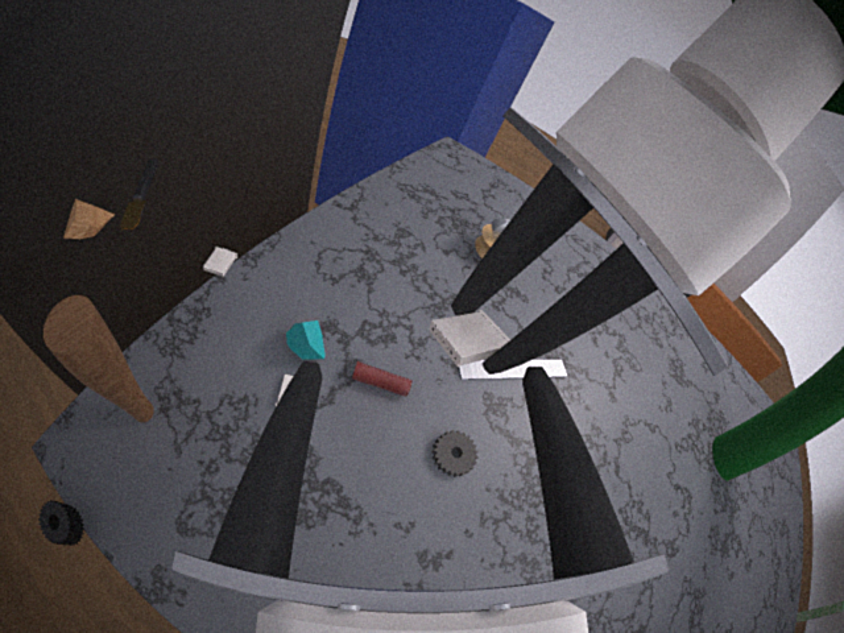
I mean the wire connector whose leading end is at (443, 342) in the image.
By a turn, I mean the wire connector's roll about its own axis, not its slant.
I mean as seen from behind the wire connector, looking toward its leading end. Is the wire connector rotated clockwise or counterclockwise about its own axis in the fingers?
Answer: clockwise

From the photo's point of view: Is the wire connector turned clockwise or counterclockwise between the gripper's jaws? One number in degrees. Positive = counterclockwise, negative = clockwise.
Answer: 18
